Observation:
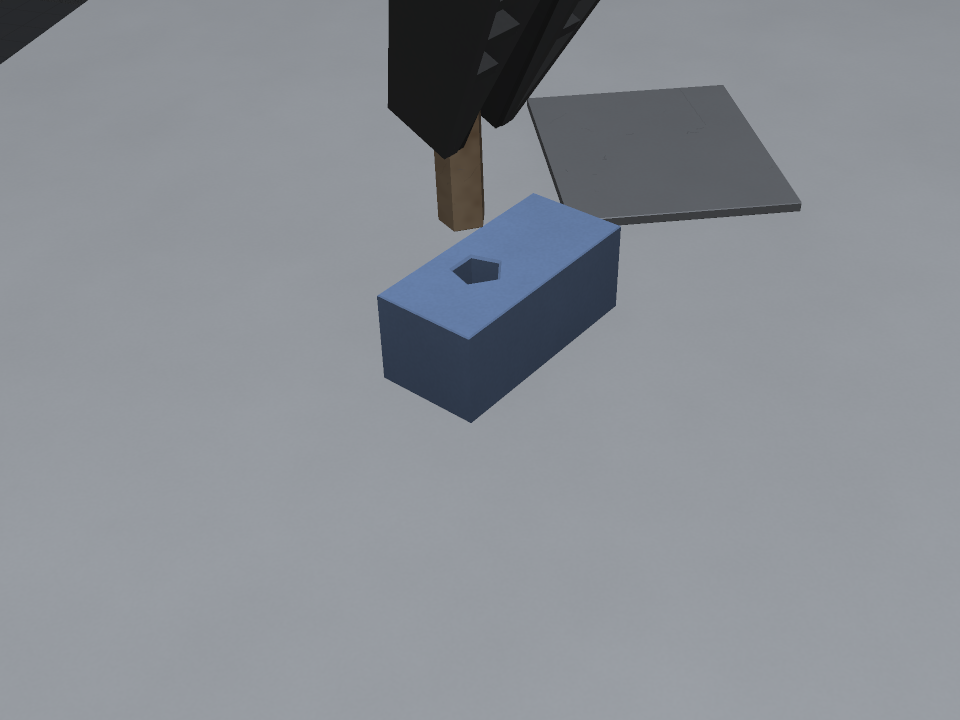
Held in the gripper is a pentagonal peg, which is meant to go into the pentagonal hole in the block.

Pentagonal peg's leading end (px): (463,220)
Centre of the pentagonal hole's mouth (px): (477,269)
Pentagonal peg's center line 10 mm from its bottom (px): (461,179)
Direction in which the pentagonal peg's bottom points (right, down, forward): [0.04, 0.80, 0.60]
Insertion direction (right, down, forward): [0.02, 0.79, 0.61]
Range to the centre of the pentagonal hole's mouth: 26.0 cm
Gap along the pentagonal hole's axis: 11.3 mm
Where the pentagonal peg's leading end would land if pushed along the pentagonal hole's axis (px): (464,263)
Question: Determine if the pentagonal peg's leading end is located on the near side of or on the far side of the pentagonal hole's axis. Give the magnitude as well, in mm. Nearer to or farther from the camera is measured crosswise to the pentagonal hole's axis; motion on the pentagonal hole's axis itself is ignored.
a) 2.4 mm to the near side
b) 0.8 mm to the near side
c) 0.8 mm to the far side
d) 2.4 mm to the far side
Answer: d
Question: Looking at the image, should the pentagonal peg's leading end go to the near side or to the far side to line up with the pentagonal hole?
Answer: Near side
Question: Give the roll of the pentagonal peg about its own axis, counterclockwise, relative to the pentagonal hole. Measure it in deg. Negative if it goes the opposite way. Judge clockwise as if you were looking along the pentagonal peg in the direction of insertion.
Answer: 0
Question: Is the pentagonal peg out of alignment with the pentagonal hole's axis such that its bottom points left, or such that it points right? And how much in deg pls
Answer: 1° right
